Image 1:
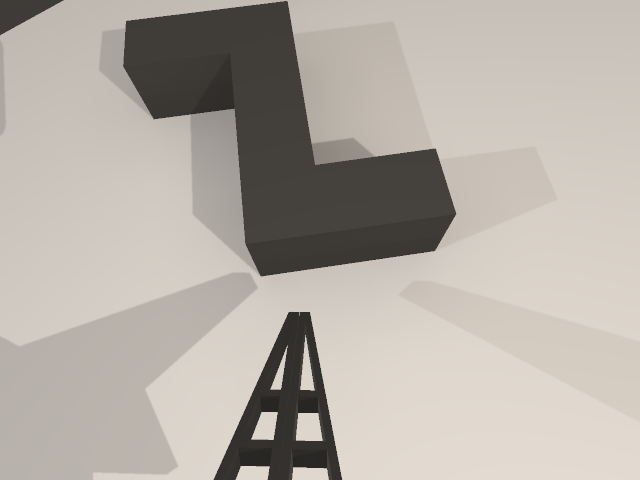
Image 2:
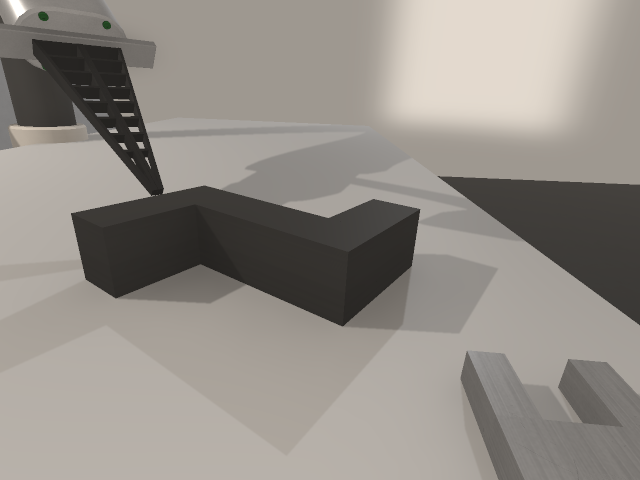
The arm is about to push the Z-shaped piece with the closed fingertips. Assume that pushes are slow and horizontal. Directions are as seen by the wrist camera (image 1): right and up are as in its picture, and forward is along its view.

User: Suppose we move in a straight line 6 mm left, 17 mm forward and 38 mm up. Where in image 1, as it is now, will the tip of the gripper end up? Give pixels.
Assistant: (283, 193)

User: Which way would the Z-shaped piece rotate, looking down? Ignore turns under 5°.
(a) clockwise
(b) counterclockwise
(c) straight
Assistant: c

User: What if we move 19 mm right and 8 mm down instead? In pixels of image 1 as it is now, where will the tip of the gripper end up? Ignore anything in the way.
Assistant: (365, 344)

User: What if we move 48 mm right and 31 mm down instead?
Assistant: (462, 423)

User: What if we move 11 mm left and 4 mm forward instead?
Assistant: (264, 315)

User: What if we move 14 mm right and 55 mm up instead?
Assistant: (347, 129)
